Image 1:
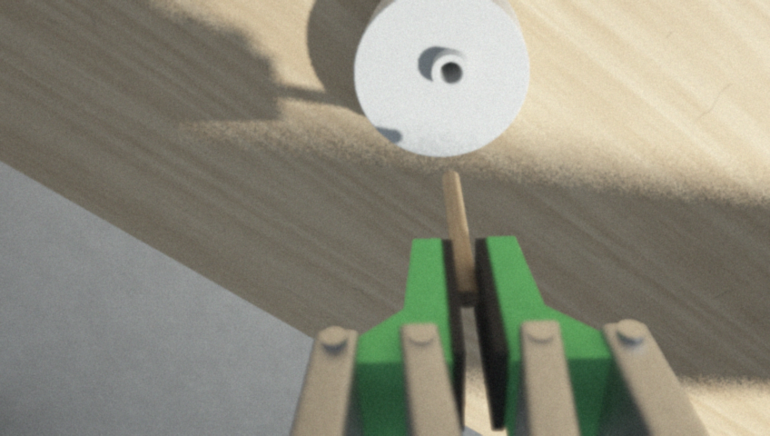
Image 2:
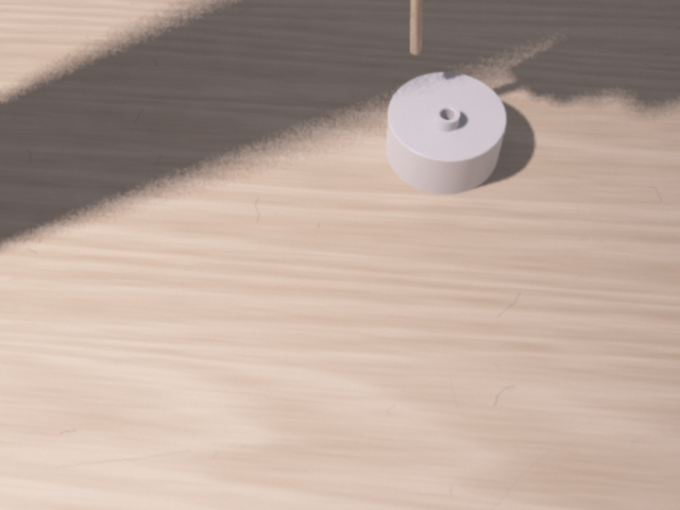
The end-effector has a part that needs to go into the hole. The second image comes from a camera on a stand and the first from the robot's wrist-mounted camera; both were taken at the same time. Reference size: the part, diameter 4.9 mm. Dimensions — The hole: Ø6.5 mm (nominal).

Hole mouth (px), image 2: (447, 113)
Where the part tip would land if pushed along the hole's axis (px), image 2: (413, 79)
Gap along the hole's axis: 17.2 mm
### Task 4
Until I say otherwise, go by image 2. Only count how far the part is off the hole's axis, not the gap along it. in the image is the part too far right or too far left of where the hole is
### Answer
too far left
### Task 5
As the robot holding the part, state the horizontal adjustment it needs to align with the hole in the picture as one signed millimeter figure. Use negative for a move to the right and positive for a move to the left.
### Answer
-17.2 mm
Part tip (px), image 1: (450, 178)
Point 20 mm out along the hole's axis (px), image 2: (452, 80)
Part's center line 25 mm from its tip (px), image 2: (416, 6)
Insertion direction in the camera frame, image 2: [0.02, 0.52, 0.85]
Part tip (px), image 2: (415, 50)
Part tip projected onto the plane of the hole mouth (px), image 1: (451, 151)
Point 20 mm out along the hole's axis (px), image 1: (448, 98)
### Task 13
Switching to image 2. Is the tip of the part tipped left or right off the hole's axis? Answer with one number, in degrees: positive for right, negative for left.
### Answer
3
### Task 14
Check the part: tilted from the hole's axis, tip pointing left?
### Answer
No
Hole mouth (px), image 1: (450, 73)
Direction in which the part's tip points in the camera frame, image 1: [0.03, -0.52, 0.85]
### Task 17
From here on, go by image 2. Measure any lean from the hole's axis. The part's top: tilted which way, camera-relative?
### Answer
Toward the camera.
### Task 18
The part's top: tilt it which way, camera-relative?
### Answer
Away from the camera.
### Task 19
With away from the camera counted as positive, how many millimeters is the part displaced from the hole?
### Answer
18.8 mm
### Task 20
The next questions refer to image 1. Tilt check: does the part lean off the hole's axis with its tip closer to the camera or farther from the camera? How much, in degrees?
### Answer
Farther, 1°
